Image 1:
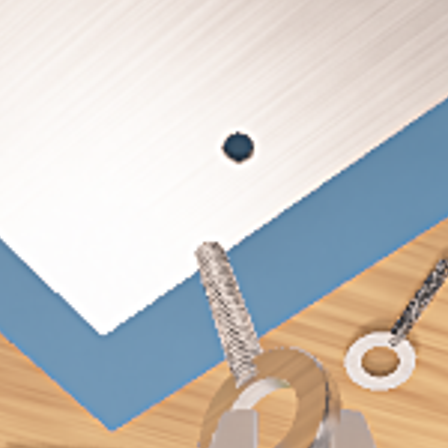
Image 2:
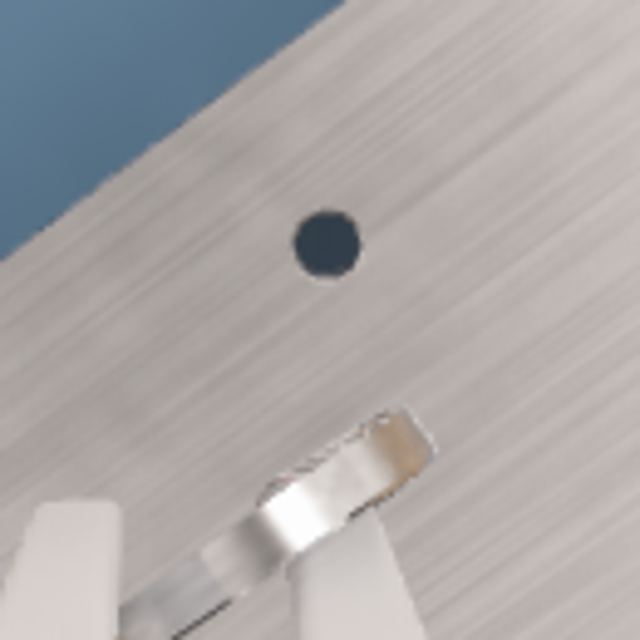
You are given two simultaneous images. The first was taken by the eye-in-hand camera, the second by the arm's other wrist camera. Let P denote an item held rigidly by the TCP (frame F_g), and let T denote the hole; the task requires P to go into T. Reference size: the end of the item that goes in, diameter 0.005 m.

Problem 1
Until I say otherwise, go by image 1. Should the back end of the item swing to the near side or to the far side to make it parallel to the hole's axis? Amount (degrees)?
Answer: 6° to the near side
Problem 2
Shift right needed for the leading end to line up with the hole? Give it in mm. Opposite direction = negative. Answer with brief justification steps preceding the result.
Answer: Leading end at [209, 252], hole at [238, 148]
Gap along the axis ≈ 51.1 mm
Pushed straight in, it lands at [228, 132]
Its miss has a component of 12.0 px left
Scale that way ≈ 4.88 px/mm
Offset = 12.0 / 4.88 = 2.5 mm
Answer: 2.5
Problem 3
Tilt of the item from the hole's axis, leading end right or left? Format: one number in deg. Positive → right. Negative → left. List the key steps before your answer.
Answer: Leading end at [209, 252]
30 mm back along its center line: [254, 384]
If it were straight, that would be at [191, 363]
The difference has a component of 66.1 px right
At about 7.64 px/mm, that's 66.1 / 7.64 = 8.7 mm
Its back end leans asin(8.7 / 30) = 17° that way, so its leading end points left
Answer: -17
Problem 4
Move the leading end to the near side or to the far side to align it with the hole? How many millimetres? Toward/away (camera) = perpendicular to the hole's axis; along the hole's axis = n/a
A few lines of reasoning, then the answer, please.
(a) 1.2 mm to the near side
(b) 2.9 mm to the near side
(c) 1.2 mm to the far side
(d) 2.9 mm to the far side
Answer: Image 1: leading end at [209, 252], hole at [238, 148]
Image 2: leading end at [395, 445], hole at [327, 247]
Let g be the gap along the axis, d the offset away from image 1's camera, and s the offset to the right in image 1
s ≈ -2.5 mm
In image 1 it looks 16.7 mm out along the axis: 0.38 g + 0.92 d + 0.02 s = 16.7
In image 2 it looks 14.4 mm out along the axis: 0.21 g - 0.88 d - 0.42 s = 14.4
Solving: g = 51.2 mm, d = -2.9 mm
Answer: d
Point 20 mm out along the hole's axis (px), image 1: [233, 188]
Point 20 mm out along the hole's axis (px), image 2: [340, 296]
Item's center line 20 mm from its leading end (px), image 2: [334, 490]
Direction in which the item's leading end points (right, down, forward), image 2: [0.27, -0.05, 0.96]
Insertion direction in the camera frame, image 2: [0.00, -0.20, 0.98]
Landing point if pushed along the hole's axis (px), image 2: [348, 283]
